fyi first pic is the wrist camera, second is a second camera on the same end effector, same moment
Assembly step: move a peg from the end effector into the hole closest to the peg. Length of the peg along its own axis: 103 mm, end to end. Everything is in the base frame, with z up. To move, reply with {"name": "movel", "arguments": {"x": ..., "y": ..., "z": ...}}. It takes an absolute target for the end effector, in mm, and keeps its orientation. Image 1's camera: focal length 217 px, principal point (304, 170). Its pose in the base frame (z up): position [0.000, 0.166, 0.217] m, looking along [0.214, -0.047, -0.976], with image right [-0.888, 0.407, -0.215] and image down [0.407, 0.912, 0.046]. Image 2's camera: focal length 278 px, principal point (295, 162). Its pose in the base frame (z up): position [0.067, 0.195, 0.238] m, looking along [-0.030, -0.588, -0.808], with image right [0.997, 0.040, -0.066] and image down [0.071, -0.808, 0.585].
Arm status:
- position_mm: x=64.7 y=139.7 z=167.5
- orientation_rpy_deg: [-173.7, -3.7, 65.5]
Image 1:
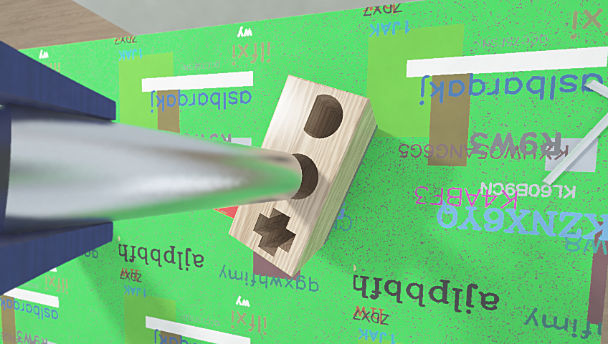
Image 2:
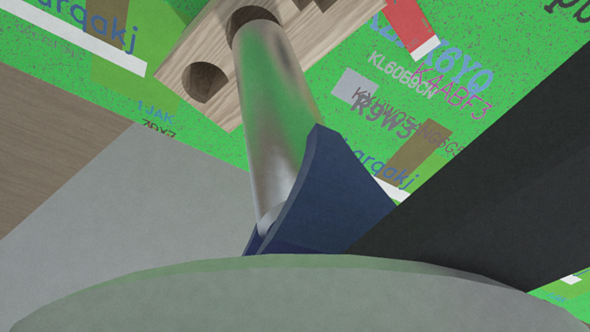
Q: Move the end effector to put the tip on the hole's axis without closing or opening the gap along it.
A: {"name": "movel", "arguments": {"x": 61.0, "y": 141.6, "z": 168.2}}

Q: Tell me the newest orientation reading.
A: [-173.7, -3.7, 65.5]

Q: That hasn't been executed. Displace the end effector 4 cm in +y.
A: {"name": "movel", "arguments": {"x": 64.7, "y": 179.7, "z": 167.5}}
